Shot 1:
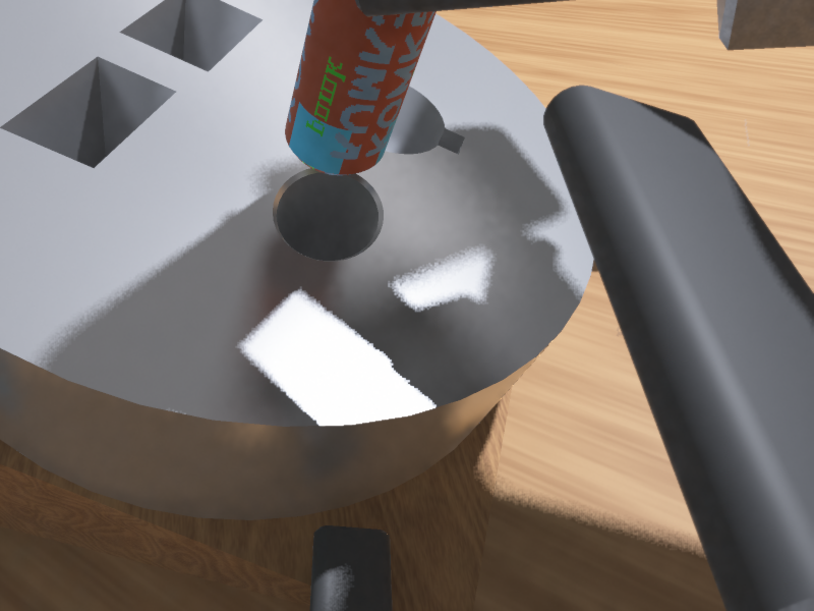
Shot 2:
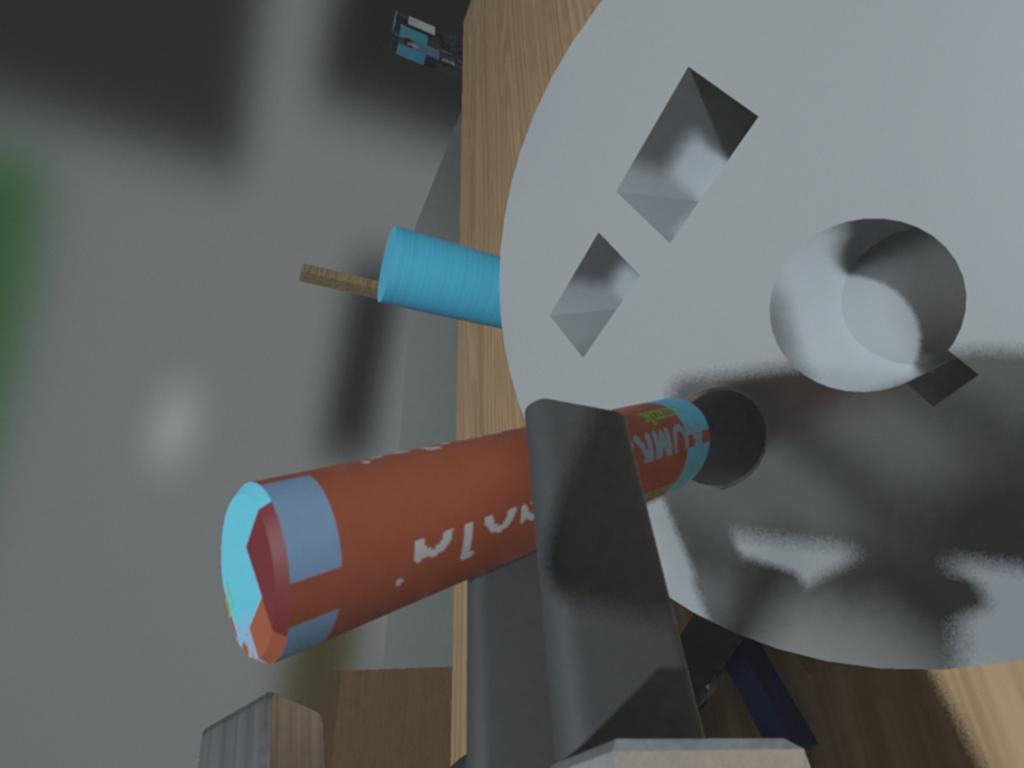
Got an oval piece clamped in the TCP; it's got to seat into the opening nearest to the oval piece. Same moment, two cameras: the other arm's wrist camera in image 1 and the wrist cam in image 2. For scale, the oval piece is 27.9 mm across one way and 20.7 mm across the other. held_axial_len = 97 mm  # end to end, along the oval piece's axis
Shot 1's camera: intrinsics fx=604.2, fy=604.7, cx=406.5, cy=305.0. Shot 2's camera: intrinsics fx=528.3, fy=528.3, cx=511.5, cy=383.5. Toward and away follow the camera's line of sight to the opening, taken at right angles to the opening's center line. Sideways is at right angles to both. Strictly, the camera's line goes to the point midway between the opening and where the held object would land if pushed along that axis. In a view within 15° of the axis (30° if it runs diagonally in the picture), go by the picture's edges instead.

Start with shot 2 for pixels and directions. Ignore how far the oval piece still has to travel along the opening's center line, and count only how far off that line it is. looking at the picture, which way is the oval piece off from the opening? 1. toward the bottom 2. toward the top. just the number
2

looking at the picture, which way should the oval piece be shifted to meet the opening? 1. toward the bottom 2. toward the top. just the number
1

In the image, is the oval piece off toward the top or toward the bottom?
Top

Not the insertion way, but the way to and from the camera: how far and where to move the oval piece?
0.9 mm closer to the camera

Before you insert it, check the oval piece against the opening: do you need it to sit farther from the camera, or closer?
Closer

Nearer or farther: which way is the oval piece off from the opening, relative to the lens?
Farther

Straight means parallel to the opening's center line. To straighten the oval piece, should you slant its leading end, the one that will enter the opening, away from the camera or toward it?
toward

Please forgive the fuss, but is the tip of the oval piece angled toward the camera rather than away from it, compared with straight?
No

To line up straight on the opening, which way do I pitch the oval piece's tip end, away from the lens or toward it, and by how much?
Toward the lens, 4.9°

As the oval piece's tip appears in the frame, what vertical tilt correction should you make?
Tip tilted up
